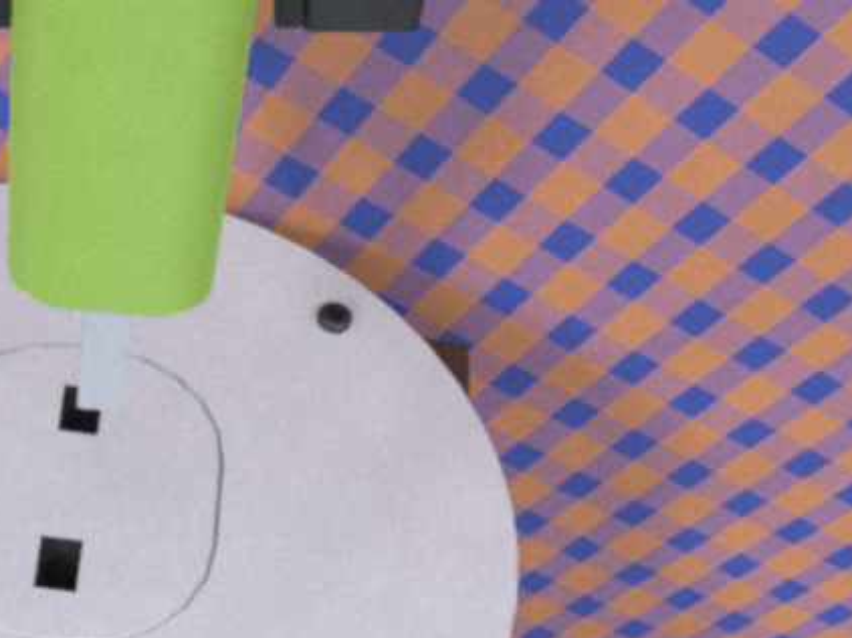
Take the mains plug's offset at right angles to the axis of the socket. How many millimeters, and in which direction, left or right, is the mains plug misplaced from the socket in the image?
1.9 mm, right
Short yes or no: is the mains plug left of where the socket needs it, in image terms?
No
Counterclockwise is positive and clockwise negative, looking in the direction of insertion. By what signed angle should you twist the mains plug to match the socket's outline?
-4°
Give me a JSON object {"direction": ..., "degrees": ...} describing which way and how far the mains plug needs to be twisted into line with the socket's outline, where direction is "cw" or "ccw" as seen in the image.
{"direction": "cw", "degrees": 4}
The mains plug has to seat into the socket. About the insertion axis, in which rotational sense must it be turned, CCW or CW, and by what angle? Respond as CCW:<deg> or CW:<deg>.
CW:4
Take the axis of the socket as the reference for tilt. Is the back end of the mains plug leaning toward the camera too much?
No
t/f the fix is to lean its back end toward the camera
true
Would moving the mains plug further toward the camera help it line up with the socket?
Yes
